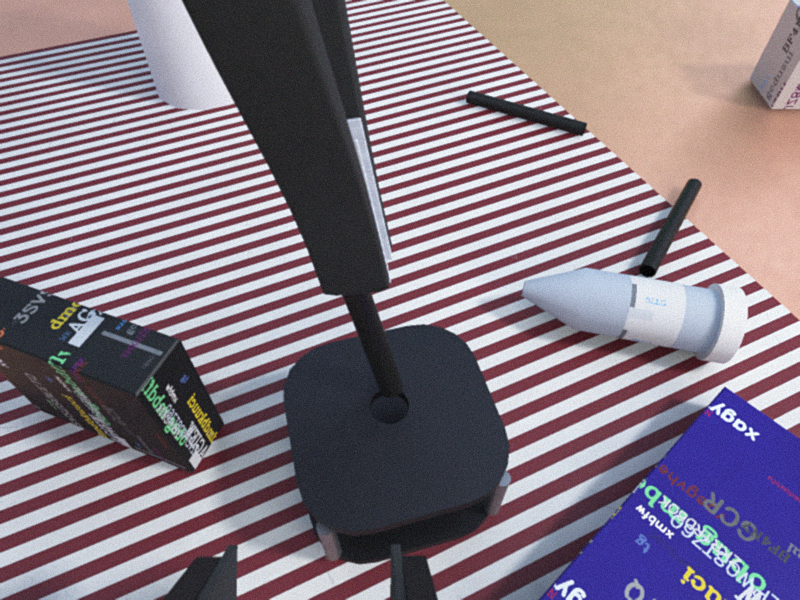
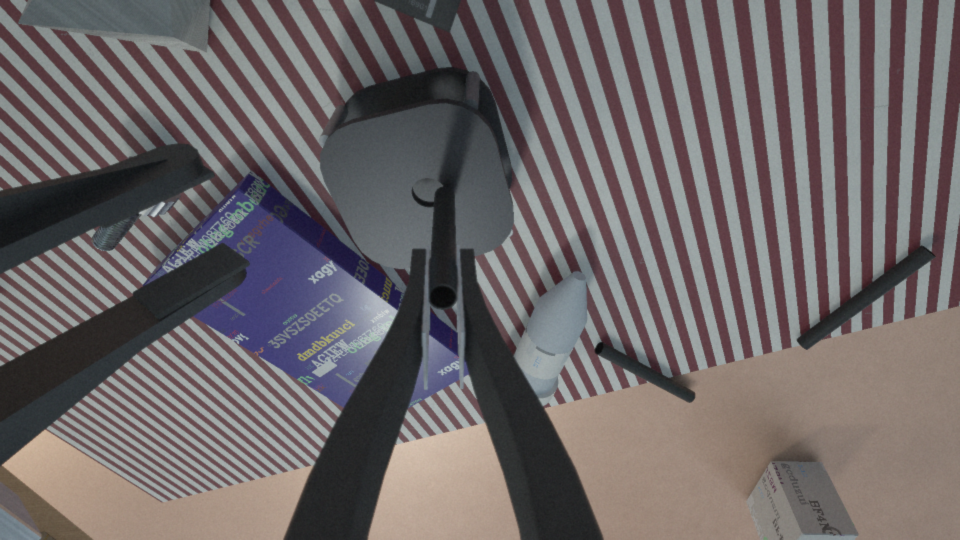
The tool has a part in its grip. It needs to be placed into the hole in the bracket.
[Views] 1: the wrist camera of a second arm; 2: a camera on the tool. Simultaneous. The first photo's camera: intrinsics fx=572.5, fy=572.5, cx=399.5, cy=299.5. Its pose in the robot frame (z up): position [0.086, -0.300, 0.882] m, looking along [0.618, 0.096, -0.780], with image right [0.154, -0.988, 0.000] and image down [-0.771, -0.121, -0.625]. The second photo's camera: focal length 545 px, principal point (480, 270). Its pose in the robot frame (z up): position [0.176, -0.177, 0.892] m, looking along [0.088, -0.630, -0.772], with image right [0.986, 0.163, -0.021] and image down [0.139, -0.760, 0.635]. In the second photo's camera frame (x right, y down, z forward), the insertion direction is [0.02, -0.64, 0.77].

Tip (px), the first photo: (391, 387)
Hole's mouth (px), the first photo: (389, 405)
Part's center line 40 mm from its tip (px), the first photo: (360, 305)
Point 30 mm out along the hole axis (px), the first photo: (387, 352)
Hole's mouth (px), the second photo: (428, 193)
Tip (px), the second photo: (444, 196)
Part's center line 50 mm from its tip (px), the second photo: (443, 258)
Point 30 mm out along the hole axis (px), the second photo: (419, 242)
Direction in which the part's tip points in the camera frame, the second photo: [-0.05, -0.47, 0.88]
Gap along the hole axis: 1 mm
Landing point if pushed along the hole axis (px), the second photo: (444, 194)
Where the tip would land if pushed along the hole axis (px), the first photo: (391, 389)
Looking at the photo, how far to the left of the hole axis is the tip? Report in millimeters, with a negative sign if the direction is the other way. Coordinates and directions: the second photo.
-6
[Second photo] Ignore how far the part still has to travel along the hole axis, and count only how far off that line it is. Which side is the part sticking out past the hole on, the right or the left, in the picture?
right
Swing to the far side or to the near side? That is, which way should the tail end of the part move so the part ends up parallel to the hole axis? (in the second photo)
Far side
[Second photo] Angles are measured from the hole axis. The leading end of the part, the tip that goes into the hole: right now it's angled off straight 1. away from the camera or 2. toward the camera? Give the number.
1
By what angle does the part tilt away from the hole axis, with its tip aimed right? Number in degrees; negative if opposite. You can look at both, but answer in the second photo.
-2
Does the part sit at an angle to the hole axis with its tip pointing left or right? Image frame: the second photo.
Left
